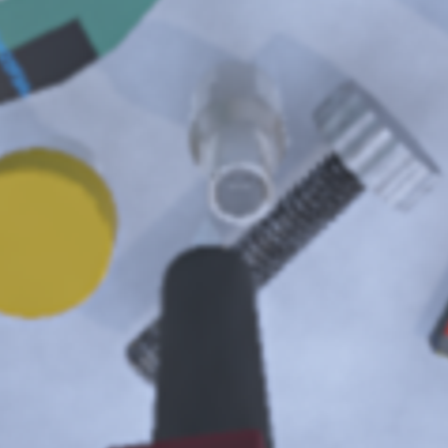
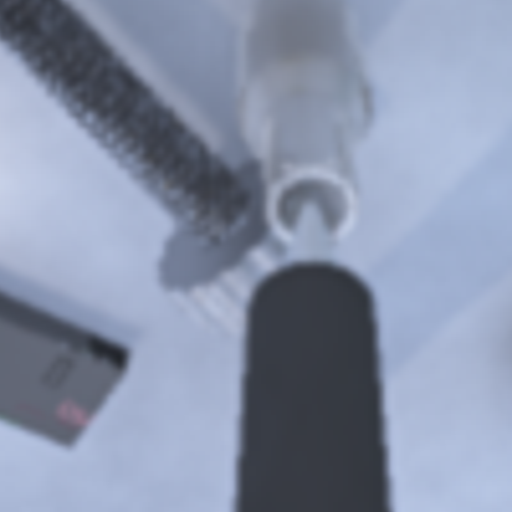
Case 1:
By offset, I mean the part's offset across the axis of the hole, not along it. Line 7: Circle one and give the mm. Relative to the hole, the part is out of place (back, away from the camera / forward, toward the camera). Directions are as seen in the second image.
Forward, toward the camera, 8 mm
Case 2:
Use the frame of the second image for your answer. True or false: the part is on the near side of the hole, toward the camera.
True
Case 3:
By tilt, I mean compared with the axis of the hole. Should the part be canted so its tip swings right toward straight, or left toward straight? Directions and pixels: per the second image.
Left
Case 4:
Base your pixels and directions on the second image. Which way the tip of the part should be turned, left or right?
It should be turned to the left.
